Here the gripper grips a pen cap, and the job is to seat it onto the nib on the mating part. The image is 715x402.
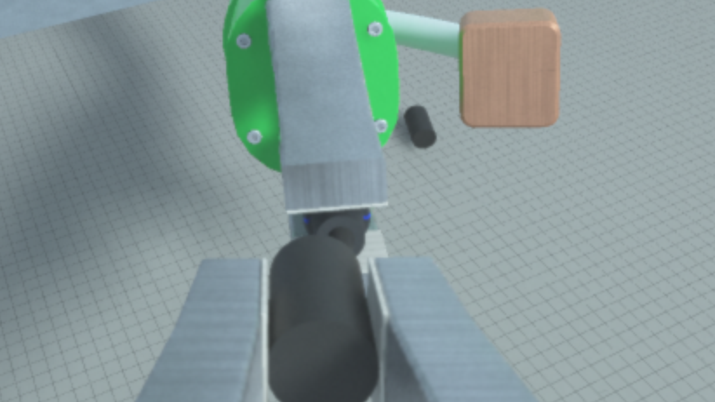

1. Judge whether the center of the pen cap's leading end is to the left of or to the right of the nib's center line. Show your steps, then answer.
Leading end at (315, 276), nib at (343, 254)
Gap along the axis ≈ 16.7 mm
Pushed straight on, it lands at (311, 236)
Its miss has a component of 29.3 px to the left
Scale that way ≈ 5.09 px/mm
Offset = 29.3 / 5.09 = 5.8 mm
Final answer: left
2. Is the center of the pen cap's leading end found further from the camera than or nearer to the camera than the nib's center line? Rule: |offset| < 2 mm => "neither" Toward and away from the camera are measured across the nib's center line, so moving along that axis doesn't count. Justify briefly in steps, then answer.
Leading end at (315, 276), nib at (343, 254)
Gap along the axis ≈ 16.7 mm
Pushed straight on, it lands at (311, 236)
Its miss has a component of 21.6 px nearer to the camera
Scale that way ≈ 4.66 px/mm
Offset = 21.6 / 4.66 = 4.6 mm
Final answer: nearer
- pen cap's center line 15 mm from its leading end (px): (318, 321)
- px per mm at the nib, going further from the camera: 4.6
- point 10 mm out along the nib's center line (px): (347, 277)
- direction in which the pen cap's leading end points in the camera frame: [0.03, -0.29, 0.96]
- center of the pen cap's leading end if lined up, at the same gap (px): (350, 295)
